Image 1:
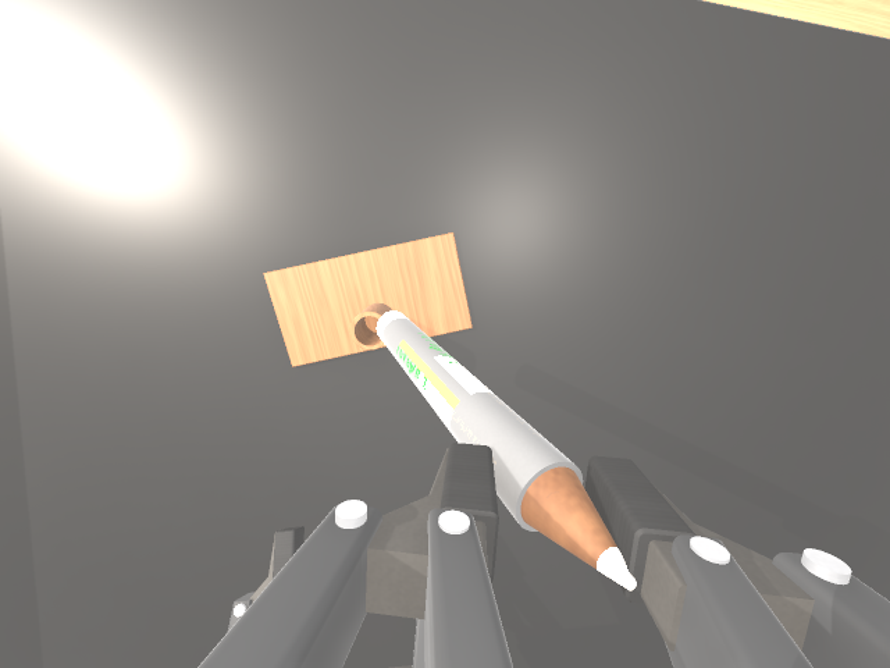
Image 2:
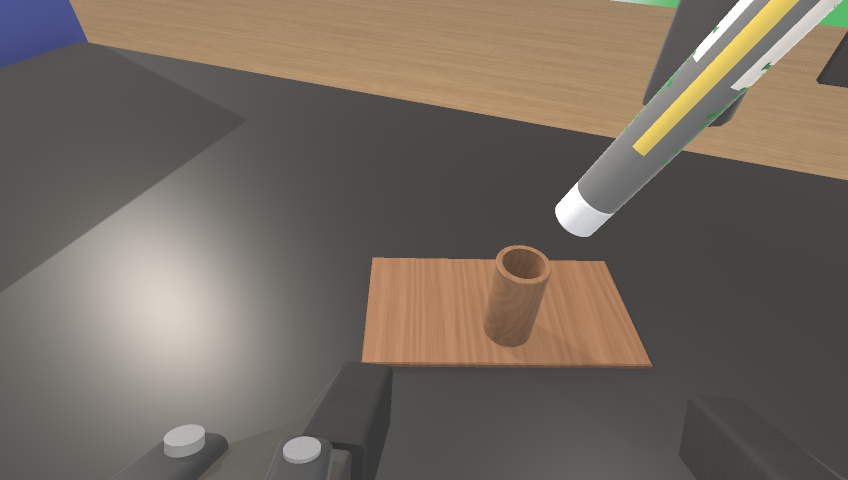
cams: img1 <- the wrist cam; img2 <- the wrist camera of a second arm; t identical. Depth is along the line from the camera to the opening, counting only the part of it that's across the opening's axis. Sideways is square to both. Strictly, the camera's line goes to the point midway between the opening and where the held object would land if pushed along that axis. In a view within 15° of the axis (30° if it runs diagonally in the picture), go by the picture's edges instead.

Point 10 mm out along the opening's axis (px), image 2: x=528, y=244
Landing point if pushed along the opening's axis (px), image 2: x=560, y=258
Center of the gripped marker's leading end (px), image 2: x=573, y=220
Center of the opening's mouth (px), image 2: x=523, y=263
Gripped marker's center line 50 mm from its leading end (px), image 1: x=425, y=362

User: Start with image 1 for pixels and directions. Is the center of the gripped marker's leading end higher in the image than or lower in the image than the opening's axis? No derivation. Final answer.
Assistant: Higher

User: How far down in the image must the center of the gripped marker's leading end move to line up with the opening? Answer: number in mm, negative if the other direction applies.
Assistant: 6.2
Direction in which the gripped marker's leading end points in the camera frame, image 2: [-0.34, 0.57, 0.75]
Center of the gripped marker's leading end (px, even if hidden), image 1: x=392, y=326

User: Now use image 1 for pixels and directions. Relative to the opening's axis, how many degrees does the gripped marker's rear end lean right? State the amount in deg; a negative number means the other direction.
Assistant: 19

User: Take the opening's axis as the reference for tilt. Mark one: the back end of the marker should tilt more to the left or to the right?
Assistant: left
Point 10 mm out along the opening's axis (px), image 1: x=366, y=334
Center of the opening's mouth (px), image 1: x=369, y=331

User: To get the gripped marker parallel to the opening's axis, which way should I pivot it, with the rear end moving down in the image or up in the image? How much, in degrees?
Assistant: Up, 6 deg

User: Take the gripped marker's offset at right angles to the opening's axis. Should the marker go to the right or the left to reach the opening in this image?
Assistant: The left

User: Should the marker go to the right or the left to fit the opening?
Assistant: It should go to the left.
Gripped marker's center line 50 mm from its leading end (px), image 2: x=676, y=115
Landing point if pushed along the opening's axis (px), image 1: x=395, y=320

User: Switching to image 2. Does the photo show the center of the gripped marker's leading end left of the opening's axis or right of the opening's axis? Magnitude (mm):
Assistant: Right, 13.0 mm

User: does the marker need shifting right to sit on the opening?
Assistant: no
